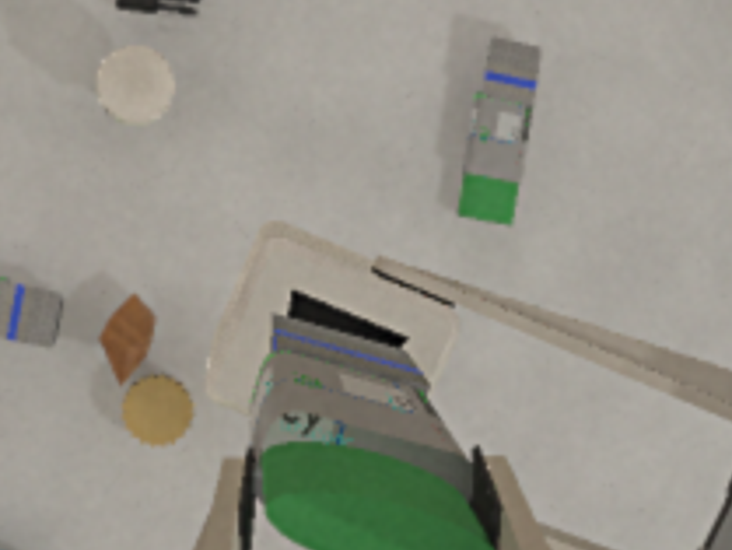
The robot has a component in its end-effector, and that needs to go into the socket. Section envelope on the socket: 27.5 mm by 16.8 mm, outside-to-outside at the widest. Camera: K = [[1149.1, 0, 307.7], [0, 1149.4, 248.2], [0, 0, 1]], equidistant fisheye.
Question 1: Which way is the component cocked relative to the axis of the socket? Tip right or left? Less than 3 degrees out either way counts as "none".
none
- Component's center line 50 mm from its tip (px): (352, 444)
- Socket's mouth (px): (335, 348)
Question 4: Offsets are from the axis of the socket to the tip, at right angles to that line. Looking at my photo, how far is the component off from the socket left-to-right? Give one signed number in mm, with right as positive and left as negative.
-4 mm
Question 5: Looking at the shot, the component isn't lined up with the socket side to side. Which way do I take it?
Right
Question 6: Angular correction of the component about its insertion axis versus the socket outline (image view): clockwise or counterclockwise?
clockwise
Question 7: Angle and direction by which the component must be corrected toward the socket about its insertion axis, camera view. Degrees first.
6° clockwise
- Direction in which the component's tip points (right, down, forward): [-0.06, -0.11, 0.99]
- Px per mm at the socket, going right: 4.7
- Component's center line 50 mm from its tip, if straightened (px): (348, 440)
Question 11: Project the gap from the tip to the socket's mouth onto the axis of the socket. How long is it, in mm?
Unclear when looking along the axis: roughly 8 to 34 mm. A side view would settle it.
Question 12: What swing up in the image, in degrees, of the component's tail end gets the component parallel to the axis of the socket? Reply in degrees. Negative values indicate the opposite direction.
+1
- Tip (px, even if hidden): (327, 370)
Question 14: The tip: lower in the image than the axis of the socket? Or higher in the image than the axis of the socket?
Higher
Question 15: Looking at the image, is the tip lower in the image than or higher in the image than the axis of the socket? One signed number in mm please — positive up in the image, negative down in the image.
+1
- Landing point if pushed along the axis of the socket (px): (318, 343)
